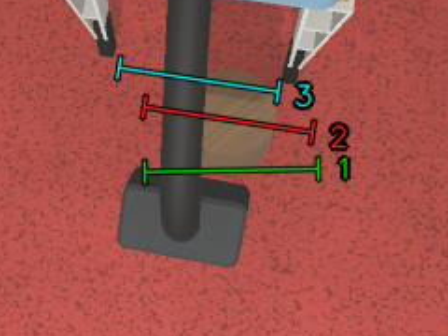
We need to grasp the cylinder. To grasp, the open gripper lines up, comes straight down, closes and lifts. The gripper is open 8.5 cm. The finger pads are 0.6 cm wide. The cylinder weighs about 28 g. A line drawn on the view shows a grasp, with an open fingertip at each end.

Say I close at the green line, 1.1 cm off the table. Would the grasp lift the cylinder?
No.
